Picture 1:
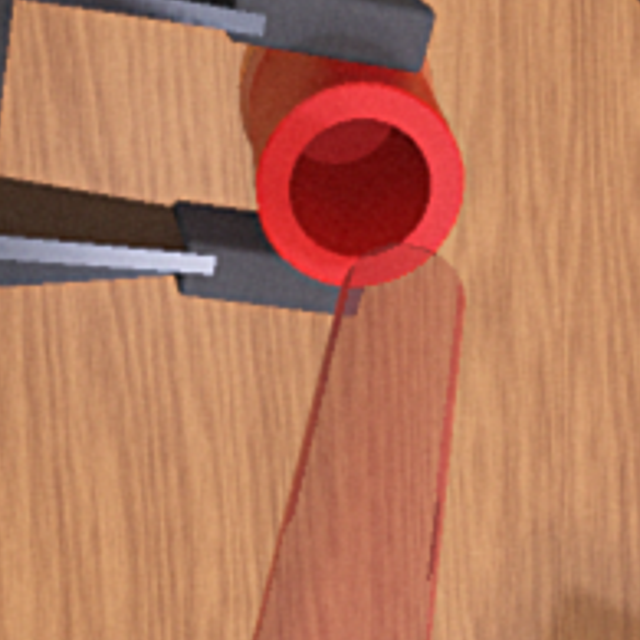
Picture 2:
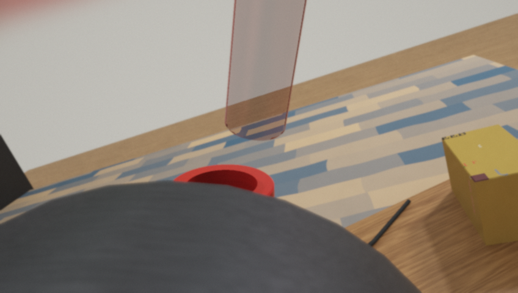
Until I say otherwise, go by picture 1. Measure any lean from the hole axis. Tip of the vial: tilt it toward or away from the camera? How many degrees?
Away, 2.4°

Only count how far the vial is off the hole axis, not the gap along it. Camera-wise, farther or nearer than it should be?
Farther

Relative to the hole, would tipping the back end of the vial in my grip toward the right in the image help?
Yes

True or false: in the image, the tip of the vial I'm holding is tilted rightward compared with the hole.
True

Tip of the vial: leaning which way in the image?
Right

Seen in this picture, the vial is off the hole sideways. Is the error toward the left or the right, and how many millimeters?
Toward the right, 1.5 mm
